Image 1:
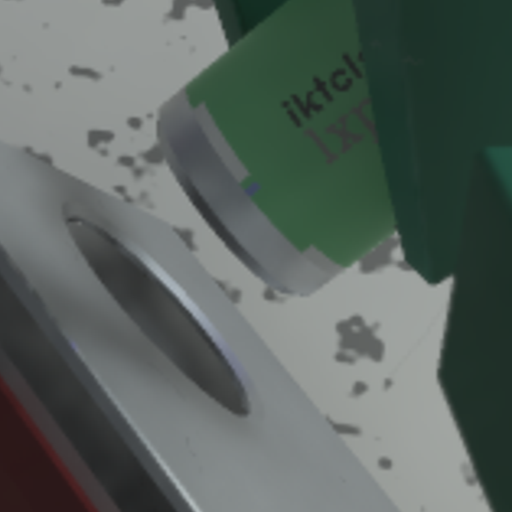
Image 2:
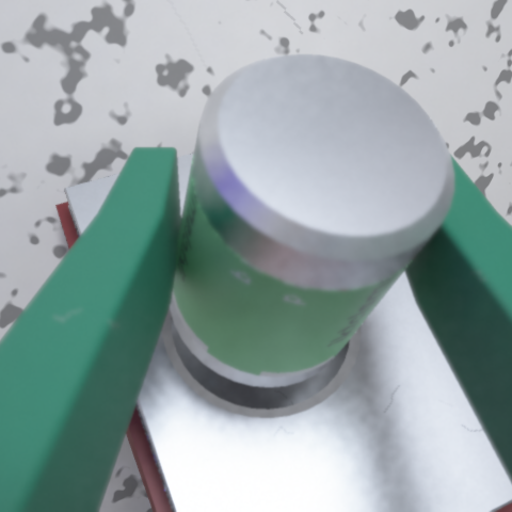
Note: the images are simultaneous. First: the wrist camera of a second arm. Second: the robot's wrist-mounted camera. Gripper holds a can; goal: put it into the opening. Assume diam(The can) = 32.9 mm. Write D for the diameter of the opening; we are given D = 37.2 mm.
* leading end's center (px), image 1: (224, 208)
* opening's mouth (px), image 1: (164, 309)
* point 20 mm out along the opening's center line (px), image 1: (272, 213)
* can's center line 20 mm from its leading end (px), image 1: (343, 116)
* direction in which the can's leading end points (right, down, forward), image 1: [-0.73, 0.58, 0.36]
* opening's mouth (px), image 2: (262, 318)
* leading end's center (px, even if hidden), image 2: (259, 302)
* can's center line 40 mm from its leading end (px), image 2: (322, 163)
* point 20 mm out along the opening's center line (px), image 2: (273, 269)
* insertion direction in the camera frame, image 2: [-0.08, 0.55, 0.83]
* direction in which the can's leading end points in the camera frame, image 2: [-0.19, 0.55, 0.82]
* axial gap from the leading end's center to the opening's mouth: 15.9 mm
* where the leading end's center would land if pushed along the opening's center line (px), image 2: (251, 338)
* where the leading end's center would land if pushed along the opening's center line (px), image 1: (139, 285)
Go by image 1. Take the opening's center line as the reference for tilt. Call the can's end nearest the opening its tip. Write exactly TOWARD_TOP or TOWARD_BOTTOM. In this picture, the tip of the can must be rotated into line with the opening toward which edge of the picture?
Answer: TOWARD_BOTTOM
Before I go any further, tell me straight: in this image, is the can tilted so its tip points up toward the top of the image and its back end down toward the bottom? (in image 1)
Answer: Yes
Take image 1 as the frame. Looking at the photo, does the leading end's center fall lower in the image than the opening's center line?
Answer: no
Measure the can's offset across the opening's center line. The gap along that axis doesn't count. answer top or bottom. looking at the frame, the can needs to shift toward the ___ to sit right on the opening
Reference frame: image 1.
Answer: bottom
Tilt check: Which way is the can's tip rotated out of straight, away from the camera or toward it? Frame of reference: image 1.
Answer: The tip is rotated 4° away from the camera.
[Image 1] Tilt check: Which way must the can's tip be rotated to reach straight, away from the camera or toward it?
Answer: The tip must be rotated 4° toward the camera.
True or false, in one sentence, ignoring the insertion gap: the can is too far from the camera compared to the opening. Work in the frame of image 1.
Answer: False, it is not too far from the camera.
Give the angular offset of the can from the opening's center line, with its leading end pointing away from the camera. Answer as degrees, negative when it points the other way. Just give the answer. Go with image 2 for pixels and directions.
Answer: -1
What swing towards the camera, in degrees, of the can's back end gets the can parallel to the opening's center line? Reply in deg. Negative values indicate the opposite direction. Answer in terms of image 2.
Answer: 1
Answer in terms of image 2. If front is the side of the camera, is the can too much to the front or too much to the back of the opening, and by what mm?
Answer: Too much to the front, 4.9 mm.
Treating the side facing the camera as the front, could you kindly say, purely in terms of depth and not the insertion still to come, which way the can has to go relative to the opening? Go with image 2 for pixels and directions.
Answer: Toward the back
